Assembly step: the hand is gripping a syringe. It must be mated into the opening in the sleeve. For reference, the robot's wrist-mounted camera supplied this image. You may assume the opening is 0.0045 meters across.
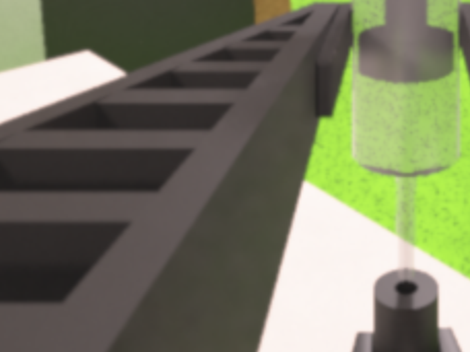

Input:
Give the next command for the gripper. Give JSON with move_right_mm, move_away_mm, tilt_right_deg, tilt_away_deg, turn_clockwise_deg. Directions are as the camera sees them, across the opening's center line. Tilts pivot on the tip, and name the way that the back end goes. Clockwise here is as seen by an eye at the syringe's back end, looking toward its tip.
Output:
{"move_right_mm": 0.0, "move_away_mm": 0.0, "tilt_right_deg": 0, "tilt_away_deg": 0, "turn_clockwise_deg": 0}
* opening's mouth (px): (406, 287)
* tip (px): (406, 275)
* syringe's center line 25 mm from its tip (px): (406, 145)
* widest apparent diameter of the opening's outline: 24 px
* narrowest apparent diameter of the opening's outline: 15 px
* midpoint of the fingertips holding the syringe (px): (406, 22)
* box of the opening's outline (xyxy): [394, 280, 418, 295]
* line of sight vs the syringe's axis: 58°
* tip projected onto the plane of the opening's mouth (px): (406, 287)
